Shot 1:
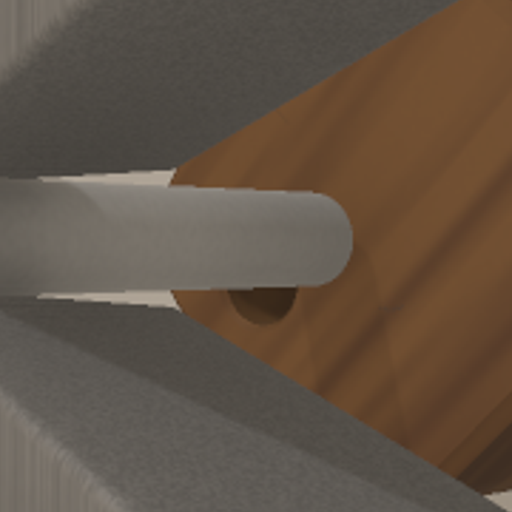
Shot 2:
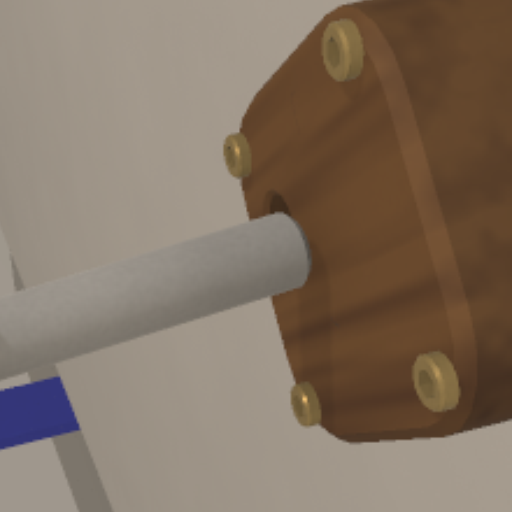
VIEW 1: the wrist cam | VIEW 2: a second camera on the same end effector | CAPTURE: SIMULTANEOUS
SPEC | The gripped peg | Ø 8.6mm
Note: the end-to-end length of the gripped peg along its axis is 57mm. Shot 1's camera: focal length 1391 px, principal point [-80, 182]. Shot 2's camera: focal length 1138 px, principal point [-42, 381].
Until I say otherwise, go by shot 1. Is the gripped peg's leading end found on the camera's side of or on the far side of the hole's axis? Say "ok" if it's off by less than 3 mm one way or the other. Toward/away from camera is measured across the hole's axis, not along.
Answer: camera's side
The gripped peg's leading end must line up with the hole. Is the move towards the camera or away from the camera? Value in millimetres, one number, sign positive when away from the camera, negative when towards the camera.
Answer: +9
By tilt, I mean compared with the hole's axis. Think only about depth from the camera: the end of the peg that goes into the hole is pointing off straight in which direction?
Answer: Away from the camera
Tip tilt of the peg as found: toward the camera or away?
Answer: As found, the tip is tilted 5.4° away from the camera.
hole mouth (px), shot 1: [257, 280]
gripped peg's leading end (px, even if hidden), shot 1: [316, 239]
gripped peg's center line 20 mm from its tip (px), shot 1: [182, 238]
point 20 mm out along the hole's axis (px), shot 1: [109, 284]
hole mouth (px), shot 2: [279, 231]
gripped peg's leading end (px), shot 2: [295, 247]
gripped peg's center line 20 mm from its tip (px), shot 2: [127, 299]
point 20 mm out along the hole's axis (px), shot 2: [117, 271]
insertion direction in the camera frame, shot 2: [0.97, -0.24, 0.05]
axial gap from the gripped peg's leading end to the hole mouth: 2 mm
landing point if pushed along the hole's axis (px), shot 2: [312, 243]
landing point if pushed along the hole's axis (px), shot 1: [329, 239]
